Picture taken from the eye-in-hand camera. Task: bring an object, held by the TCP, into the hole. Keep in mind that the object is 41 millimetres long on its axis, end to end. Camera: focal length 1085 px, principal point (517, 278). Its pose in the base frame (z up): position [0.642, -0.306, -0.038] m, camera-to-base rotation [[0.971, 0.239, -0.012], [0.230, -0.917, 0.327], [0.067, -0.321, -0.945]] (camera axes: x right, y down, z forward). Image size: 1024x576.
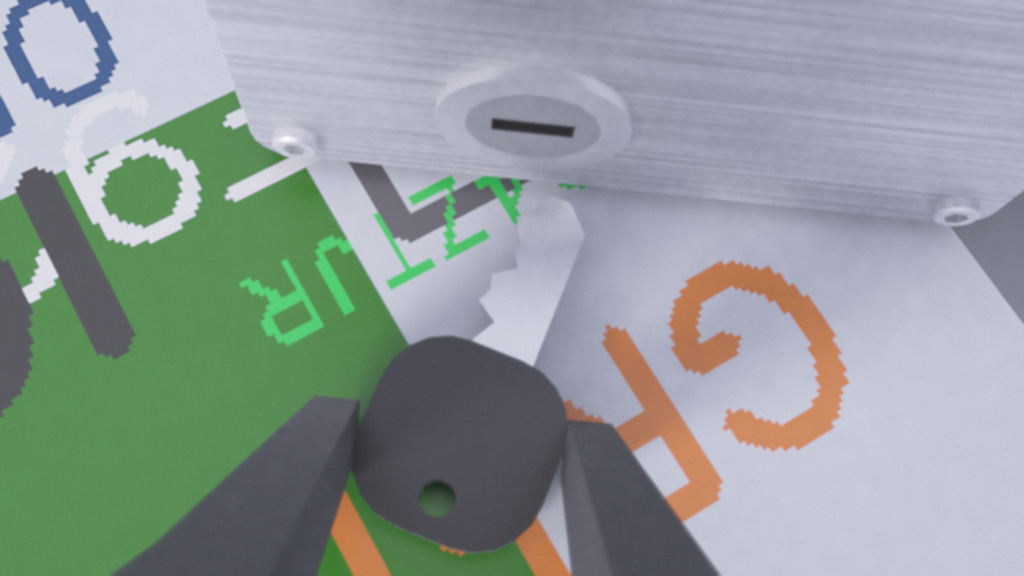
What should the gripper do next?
Tilt the object's rear end 17° right and 2° to the near side, pivoting on its tip. Shift the object 0.004 m left and 0.014 m to the near side. Then guide it straight in.
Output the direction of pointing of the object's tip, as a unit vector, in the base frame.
[0.14, 0.99, 0.05]
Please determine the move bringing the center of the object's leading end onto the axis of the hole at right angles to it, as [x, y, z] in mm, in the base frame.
[-4.4, -0.7, 13.5]
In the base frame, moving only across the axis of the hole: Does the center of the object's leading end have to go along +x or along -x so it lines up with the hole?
-x
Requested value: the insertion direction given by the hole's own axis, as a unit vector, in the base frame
[-0.15, 0.99, 0.00]
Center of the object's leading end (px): (559, 202)
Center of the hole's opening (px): (532, 127)
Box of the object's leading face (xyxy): [548, 195, 570, 209]
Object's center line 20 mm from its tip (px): (495, 356)
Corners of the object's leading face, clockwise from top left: (549, 195), (570, 203), (568, 209), (548, 201)
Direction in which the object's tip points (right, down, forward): [0.37, -0.89, 0.27]
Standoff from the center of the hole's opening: 0.003 m
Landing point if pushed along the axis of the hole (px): (560, 182)
